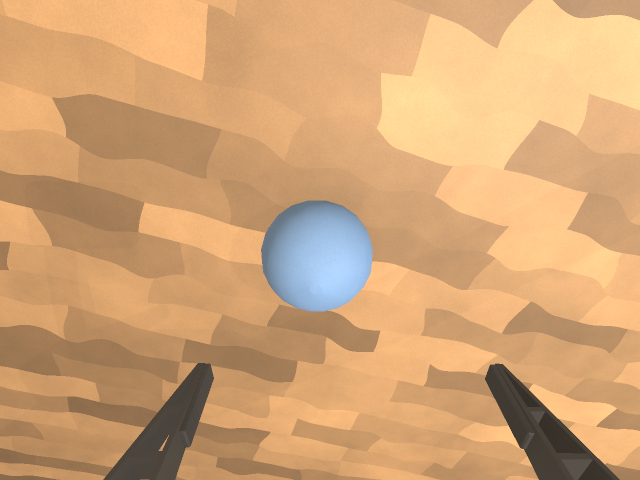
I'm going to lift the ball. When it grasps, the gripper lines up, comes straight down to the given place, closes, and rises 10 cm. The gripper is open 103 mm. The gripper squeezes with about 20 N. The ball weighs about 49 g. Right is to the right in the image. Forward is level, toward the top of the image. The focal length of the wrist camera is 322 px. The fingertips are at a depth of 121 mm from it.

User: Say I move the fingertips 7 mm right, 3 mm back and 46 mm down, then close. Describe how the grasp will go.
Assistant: A finger catches its edge, and pushes it aside.

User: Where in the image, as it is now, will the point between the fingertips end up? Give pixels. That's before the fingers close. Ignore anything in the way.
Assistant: (355, 299)

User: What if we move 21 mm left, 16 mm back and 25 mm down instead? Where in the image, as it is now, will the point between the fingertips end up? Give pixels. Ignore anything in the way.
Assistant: (298, 349)

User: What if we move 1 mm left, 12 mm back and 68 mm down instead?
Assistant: (338, 286)
